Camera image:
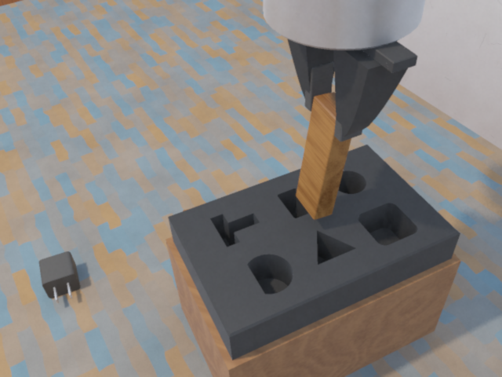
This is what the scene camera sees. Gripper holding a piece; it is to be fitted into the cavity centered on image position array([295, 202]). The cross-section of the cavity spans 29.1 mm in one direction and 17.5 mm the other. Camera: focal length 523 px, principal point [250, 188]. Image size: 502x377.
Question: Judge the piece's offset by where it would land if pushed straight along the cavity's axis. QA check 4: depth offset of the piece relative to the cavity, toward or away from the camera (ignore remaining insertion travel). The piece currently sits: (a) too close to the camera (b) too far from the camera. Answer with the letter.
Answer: a

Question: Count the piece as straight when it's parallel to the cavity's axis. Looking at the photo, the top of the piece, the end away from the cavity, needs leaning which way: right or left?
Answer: left

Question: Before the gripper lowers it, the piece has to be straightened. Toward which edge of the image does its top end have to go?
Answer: Left

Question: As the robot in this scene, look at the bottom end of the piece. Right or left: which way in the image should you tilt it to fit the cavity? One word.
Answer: right

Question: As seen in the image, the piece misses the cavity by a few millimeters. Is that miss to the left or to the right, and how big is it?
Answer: To the right, 13.7 mm
